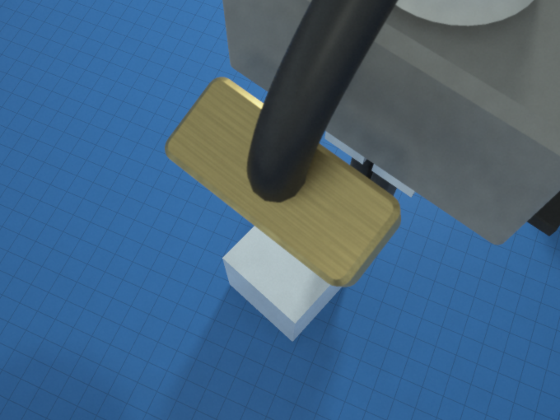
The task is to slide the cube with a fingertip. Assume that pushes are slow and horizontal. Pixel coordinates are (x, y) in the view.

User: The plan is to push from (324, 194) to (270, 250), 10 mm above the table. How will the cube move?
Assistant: It slides, and turns counterclockwise by about 35° (seen from above).
